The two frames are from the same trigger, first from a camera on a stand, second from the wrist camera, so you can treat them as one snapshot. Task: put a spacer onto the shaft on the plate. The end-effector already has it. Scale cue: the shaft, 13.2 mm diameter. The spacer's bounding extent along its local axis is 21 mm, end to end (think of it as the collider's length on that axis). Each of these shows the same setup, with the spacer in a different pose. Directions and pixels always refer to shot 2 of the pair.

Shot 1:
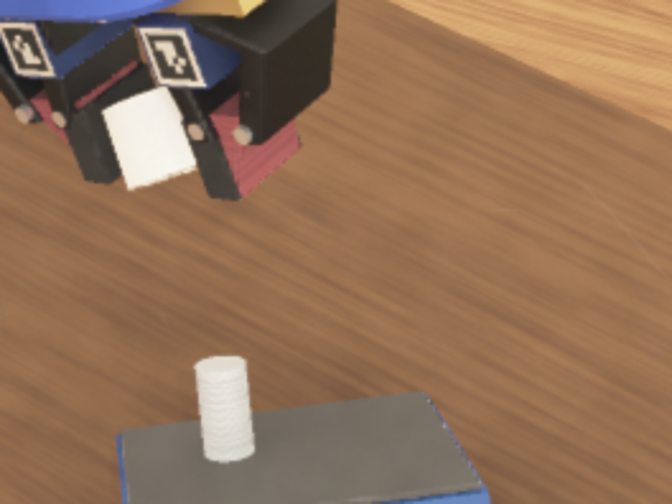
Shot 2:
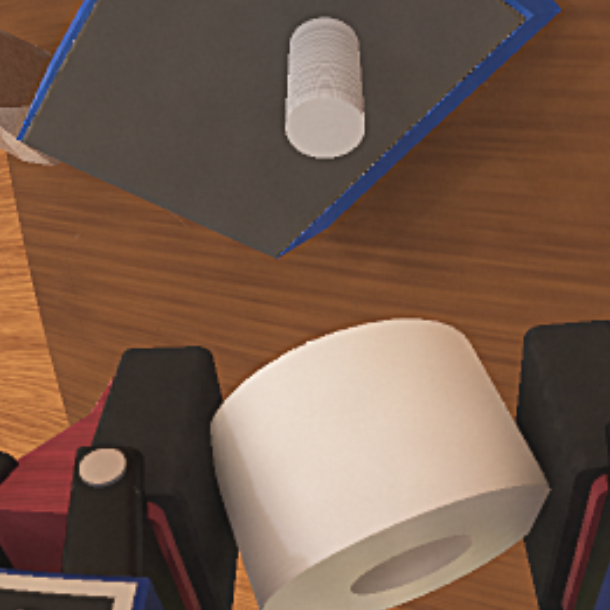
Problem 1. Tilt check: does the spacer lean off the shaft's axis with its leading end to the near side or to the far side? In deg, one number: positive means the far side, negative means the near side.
0
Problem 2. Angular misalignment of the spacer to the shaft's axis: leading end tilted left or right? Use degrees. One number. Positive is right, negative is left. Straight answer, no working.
-19
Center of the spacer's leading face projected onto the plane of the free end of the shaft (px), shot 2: (334, 121)
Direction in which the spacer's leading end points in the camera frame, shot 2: [-0.36, -0.69, 0.62]

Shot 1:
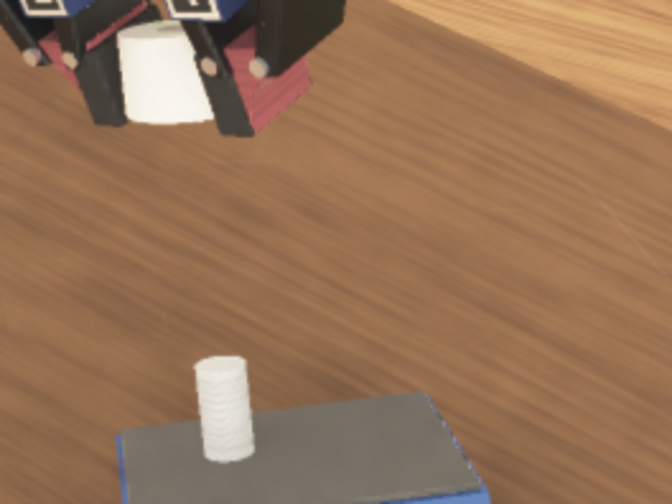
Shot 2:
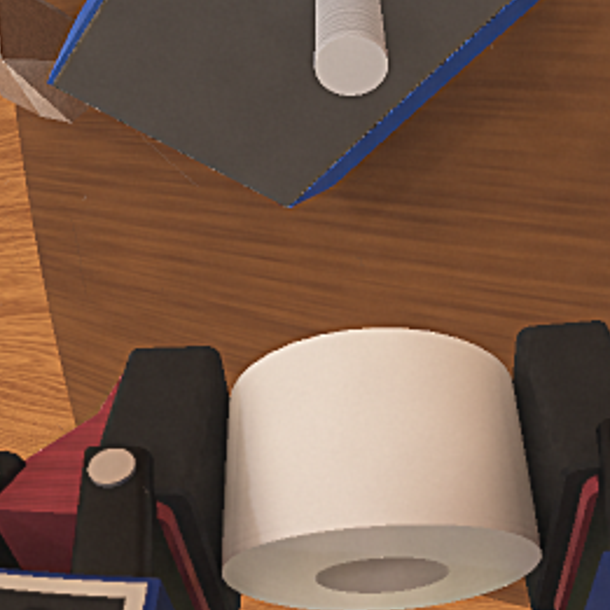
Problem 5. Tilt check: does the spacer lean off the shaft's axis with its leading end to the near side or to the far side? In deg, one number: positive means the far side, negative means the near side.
0
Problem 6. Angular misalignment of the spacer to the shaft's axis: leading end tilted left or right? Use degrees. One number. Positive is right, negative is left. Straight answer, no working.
0
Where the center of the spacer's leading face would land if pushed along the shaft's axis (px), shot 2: (351, 66)
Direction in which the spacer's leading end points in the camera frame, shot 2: [-0.04, -0.74, 0.67]

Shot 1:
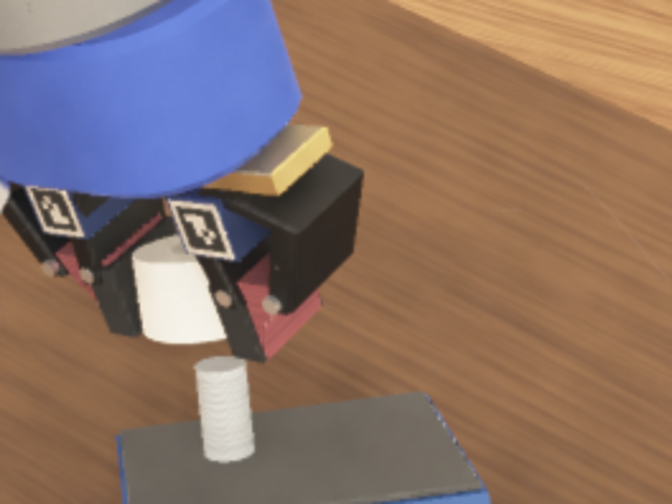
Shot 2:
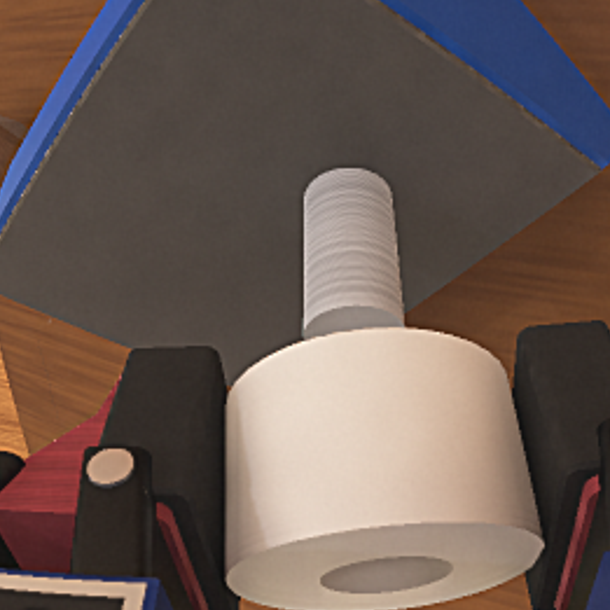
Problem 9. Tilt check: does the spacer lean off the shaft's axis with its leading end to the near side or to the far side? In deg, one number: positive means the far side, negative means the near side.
0
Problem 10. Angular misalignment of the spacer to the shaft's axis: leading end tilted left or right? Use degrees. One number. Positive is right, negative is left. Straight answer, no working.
-3
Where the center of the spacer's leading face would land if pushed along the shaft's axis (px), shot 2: (363, 327)
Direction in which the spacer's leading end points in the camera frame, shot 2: [-0.09, -0.74, 0.66]

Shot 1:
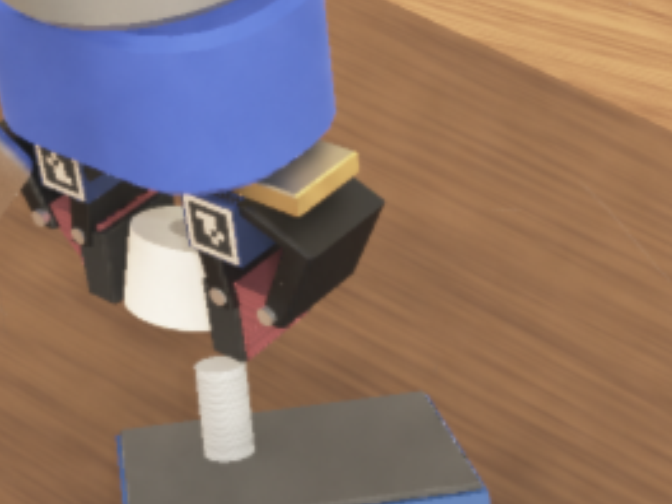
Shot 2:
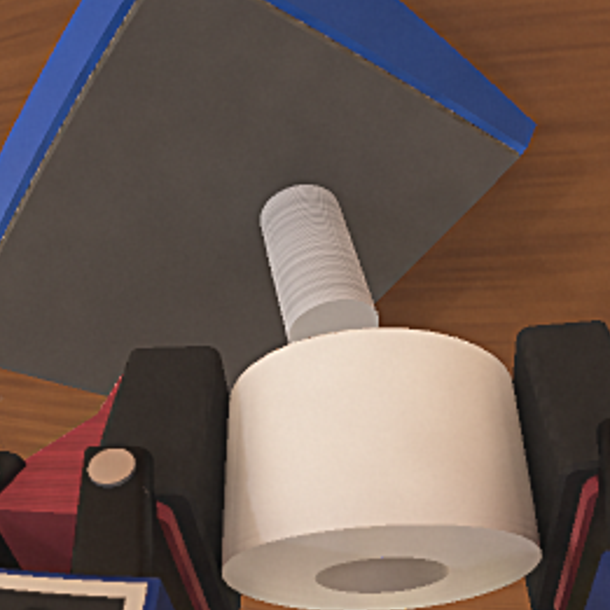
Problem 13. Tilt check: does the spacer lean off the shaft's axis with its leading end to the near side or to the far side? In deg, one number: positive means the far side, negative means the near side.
-2
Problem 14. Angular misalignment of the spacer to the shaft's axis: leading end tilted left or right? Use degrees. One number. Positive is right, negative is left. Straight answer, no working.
12
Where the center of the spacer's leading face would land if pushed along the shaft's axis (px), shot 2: (336, 292)
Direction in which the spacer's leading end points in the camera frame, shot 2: [-0.04, -0.74, 0.67]

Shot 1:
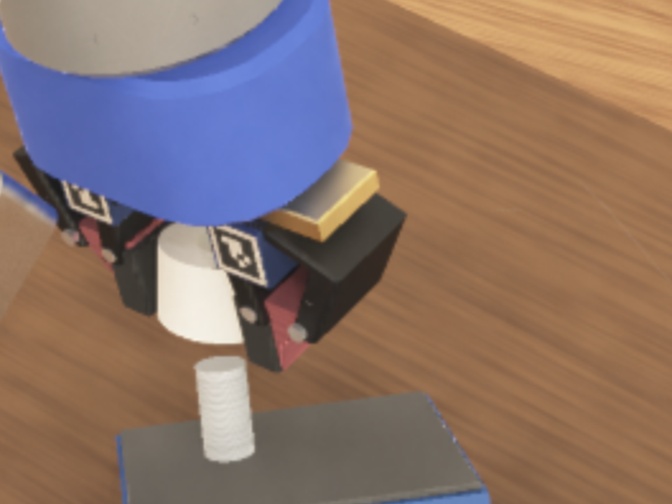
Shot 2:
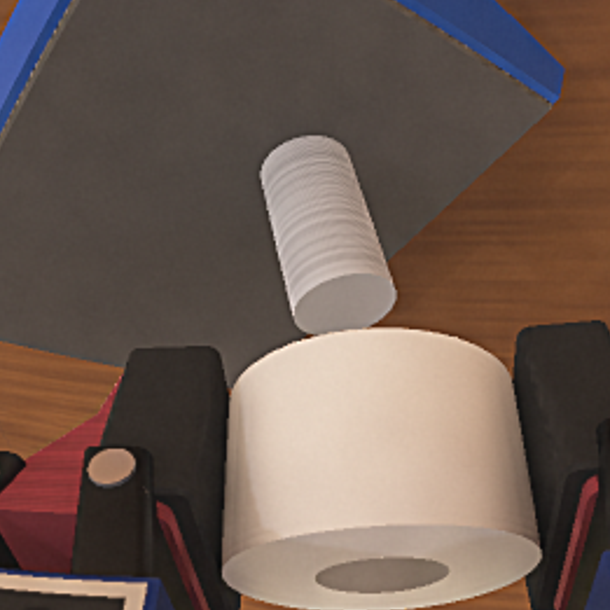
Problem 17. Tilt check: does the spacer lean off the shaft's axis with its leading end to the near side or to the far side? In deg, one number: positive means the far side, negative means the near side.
4
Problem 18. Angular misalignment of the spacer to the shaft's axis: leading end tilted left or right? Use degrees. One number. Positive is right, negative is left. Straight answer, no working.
11
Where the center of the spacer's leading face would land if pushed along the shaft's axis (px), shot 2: (346, 318)
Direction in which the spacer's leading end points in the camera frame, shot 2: [-0.04, -0.74, 0.67]
